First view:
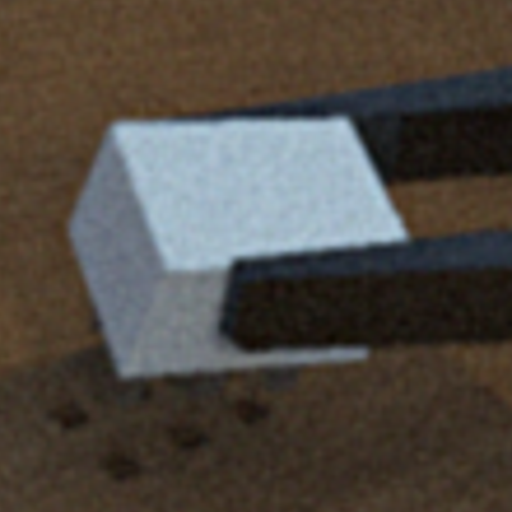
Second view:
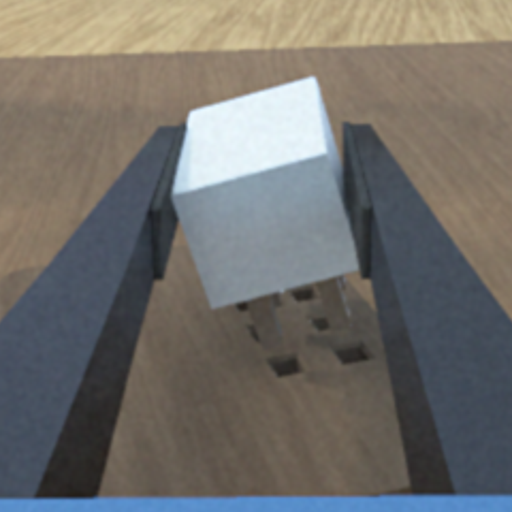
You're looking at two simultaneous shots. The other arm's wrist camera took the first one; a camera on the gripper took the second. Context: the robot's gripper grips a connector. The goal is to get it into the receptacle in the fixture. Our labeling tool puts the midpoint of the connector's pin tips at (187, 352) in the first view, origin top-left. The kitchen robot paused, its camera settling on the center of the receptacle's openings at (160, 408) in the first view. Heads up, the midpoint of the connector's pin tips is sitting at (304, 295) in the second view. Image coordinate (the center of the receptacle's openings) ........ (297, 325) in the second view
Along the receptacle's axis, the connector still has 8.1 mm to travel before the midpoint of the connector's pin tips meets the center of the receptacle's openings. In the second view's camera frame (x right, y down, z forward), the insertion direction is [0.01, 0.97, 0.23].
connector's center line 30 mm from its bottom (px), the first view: (254, 208)
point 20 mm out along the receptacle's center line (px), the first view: (180, 288)
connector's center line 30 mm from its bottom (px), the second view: (256, 148)
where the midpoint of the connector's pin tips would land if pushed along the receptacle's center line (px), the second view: (304, 335)
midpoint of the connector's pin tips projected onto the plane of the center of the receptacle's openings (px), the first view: (179, 400)

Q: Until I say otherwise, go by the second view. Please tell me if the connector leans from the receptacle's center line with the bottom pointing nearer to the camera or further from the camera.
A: further

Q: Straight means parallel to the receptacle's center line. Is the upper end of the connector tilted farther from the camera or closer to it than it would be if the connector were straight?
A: closer

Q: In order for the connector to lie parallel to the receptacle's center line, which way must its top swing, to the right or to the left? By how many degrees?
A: right, 16°

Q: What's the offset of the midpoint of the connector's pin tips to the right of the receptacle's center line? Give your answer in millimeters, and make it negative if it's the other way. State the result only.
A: +1

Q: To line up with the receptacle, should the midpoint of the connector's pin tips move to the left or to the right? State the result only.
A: left

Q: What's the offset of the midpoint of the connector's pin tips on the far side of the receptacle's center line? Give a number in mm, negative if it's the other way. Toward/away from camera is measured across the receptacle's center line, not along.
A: -3

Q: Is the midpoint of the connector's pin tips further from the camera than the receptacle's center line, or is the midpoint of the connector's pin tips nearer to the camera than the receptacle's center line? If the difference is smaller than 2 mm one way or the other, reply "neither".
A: nearer

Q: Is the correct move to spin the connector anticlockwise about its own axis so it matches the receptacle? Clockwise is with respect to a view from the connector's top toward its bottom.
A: yes

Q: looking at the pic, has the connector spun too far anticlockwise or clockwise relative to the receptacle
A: clockwise
